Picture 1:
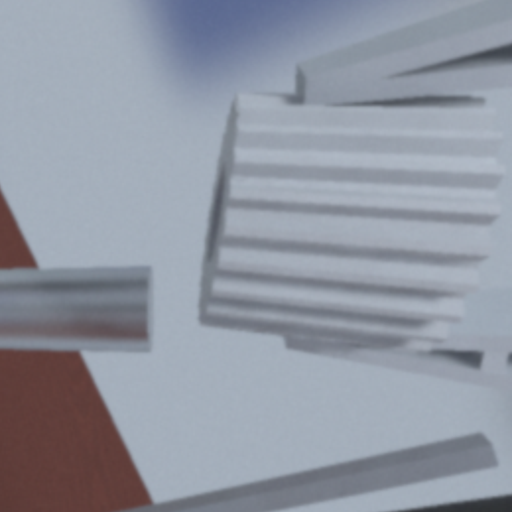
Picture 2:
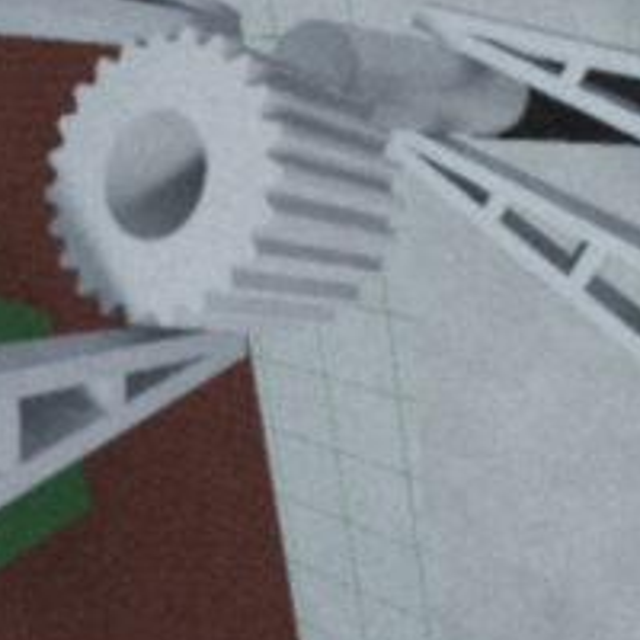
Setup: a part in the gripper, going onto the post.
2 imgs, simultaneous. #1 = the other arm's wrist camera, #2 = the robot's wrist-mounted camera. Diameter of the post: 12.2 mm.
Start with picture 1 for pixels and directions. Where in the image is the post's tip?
(151, 309)
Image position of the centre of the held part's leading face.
(216, 212)
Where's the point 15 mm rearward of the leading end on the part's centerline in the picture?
(359, 222)
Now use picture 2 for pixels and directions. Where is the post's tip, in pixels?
(312, 72)
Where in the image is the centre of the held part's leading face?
(285, 204)
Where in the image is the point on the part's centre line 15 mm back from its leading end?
(202, 185)
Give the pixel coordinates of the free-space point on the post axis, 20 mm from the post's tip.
(205, 59)
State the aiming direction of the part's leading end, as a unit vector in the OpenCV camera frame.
[0.67, 0.11, 0.74]
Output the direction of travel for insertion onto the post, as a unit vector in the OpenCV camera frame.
[0.67, -0.04, 0.74]
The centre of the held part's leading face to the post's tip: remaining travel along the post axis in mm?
8.1 mm
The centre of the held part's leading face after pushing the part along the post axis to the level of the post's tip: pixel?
(325, 202)
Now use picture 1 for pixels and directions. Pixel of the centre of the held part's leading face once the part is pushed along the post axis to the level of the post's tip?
(146, 216)
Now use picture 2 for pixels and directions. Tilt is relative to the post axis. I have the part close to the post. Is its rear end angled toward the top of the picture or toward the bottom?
Top
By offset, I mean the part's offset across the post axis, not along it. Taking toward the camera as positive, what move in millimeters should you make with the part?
-2.7 mm
